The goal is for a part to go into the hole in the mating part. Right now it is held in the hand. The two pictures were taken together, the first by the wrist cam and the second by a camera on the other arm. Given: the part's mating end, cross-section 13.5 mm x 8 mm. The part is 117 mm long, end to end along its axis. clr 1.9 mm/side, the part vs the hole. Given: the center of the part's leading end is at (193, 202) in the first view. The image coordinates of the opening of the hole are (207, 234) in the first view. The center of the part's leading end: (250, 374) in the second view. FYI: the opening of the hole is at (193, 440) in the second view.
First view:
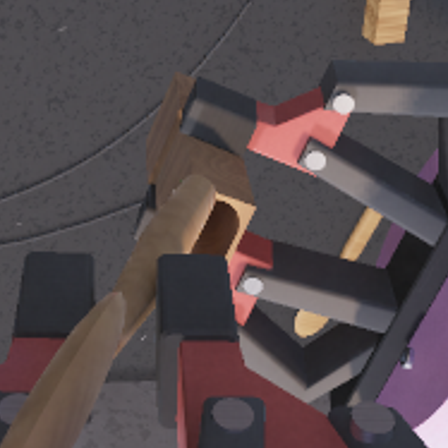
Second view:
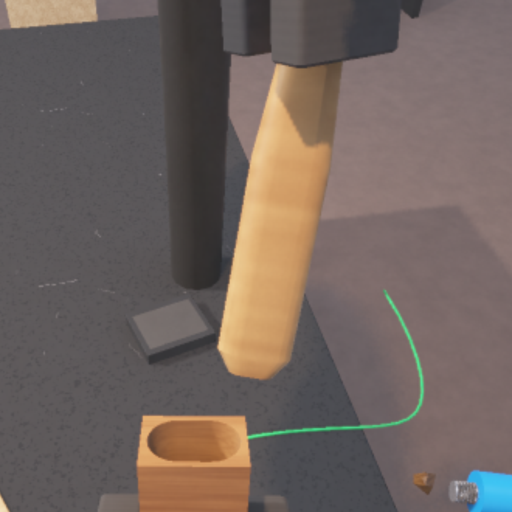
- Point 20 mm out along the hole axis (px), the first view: (215, 287)
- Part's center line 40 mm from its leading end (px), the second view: (293, 150)
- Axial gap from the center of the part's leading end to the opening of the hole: 9.2 mm
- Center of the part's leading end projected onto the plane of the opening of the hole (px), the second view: (247, 413)
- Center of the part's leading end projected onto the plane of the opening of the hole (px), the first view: (190, 181)
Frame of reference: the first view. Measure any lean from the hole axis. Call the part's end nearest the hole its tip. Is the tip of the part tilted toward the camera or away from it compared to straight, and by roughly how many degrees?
Away from the camera, 17°
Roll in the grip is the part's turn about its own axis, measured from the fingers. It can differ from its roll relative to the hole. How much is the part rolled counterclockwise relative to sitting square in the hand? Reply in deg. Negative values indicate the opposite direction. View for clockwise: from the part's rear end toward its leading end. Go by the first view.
-24
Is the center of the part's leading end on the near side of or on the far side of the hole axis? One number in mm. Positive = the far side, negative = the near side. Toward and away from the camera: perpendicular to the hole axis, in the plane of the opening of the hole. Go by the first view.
-13.2
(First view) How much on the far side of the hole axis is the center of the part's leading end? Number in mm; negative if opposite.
-13.2
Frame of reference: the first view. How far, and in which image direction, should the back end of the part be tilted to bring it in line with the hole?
10° to the right
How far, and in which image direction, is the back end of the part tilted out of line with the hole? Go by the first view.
10° to the left
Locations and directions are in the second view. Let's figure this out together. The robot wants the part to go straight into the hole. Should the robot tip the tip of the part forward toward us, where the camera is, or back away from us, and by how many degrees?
Back away from us, 18 degrees.
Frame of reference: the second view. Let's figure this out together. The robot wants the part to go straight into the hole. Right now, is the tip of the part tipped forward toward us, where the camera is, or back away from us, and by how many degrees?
Forward toward us, 18 degrees.
